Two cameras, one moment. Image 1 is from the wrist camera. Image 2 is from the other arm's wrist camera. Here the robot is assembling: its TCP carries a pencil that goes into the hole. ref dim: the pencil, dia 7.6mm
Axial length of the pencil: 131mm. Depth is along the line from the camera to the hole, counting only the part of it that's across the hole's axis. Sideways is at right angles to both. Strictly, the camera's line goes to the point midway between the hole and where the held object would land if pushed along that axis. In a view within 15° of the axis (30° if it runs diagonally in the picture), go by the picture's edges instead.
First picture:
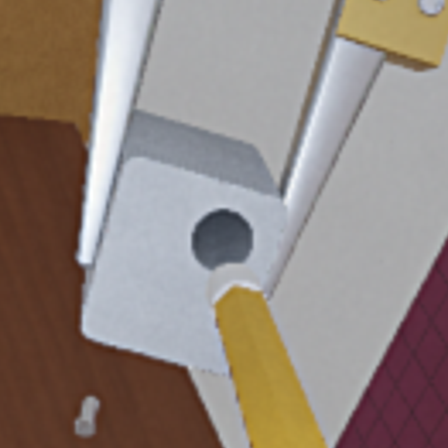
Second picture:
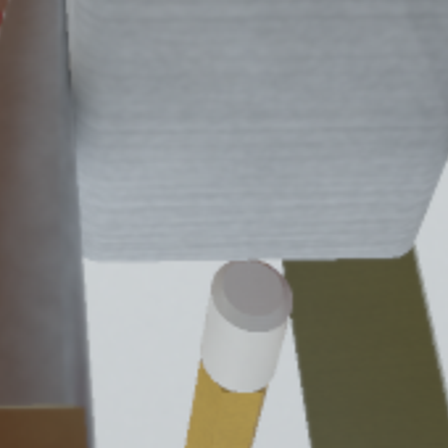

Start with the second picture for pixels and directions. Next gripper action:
Shift the pencil 1.6 mm towards the camera. Then slide it straight in.
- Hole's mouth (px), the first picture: [222, 241]
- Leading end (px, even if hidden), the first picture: [232, 288]
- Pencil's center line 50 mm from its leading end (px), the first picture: [270, 398]
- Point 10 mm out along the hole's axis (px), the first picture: [226, 257]
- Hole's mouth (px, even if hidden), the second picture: [284, 164]
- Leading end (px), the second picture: [252, 288]
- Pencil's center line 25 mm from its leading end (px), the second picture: [225, 416]
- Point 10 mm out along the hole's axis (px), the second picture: [267, 235]
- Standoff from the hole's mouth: 21.3 mm
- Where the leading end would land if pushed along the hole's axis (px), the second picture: [285, 148]
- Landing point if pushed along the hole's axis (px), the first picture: [222, 251]
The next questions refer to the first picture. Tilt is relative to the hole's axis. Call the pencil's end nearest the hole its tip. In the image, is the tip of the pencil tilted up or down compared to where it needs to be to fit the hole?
down
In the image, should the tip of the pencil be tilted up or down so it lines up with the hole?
up
